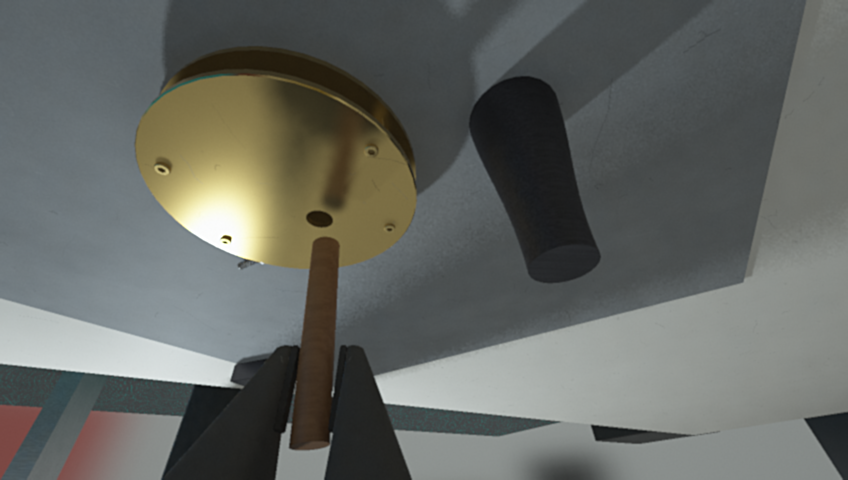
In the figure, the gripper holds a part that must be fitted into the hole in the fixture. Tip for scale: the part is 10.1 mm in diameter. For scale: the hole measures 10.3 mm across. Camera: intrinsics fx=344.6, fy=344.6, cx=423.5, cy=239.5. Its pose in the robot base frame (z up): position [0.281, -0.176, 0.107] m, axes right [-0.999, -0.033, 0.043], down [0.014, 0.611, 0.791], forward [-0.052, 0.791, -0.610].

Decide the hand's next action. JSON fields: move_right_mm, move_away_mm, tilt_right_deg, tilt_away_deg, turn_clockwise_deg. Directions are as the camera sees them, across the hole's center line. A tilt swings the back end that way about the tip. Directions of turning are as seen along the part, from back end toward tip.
{"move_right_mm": -4.0, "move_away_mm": -1.4, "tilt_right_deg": -3, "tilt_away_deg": 4, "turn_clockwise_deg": 0}

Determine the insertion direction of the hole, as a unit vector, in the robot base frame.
[0.00, 0.00, -1.00]

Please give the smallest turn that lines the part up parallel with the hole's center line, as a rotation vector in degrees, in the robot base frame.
[-3, 4, 0]

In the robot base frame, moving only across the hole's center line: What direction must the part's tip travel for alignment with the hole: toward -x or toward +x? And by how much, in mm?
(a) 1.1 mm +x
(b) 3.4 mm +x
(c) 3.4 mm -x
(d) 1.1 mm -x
b

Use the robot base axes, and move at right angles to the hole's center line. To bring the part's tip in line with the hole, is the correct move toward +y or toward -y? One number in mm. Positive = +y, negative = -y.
-2.5

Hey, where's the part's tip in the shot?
[326, 245]

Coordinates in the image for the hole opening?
[319, 219]

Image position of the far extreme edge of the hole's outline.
[318, 227]

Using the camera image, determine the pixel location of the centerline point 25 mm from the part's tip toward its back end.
[321, 303]

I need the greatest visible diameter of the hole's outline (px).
28 px

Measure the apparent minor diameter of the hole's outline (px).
17 px

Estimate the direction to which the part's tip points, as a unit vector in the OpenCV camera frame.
[-0.12, -0.76, 0.64]

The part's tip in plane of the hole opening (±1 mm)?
No

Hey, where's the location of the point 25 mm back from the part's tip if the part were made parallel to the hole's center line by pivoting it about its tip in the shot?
[316, 305]

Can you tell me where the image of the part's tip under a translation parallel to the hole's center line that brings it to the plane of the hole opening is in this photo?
[329, 223]
